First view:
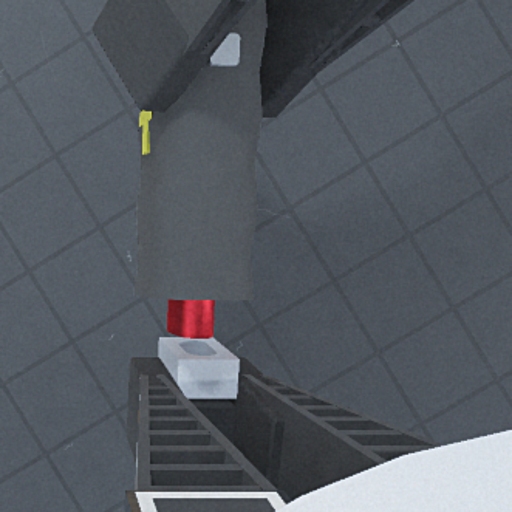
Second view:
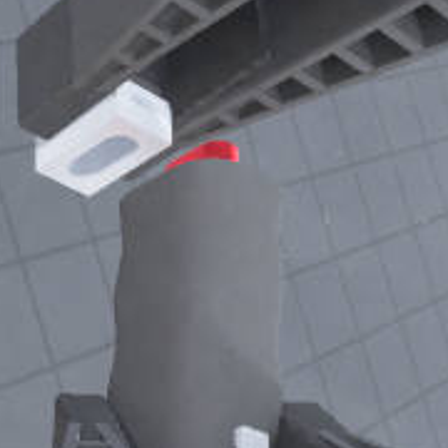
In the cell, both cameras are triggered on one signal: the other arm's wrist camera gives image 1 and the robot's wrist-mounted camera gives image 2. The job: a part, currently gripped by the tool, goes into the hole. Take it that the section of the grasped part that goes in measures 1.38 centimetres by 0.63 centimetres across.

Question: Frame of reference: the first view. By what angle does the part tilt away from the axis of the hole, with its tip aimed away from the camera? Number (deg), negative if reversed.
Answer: -7
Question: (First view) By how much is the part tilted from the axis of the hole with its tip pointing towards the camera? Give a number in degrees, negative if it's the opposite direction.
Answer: +7
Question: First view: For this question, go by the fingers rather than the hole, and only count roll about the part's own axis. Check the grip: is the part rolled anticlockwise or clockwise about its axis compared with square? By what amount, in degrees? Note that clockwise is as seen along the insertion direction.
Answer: clockwise, 29°
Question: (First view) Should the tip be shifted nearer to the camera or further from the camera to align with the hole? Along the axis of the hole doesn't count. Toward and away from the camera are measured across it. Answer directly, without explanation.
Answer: further
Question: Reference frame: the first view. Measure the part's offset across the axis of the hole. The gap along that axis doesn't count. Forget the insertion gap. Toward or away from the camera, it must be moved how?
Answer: Away from the camera
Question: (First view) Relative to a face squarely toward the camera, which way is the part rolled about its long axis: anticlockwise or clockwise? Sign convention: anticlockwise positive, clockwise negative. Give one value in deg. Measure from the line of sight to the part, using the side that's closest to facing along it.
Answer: +19
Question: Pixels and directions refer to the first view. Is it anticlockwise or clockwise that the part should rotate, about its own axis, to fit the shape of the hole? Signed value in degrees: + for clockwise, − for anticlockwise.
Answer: +5
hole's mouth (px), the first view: (196, 347)
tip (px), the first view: (189, 334)
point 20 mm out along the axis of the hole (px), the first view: (201, 256)
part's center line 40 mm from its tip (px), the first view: (197, 123)
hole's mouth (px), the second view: (102, 157)
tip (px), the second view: (201, 159)
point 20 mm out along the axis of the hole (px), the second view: (105, 259)
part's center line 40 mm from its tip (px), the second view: (192, 397)
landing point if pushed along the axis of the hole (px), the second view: (198, 126)
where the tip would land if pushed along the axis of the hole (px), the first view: (187, 367)
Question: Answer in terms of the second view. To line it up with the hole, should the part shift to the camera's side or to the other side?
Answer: the other side
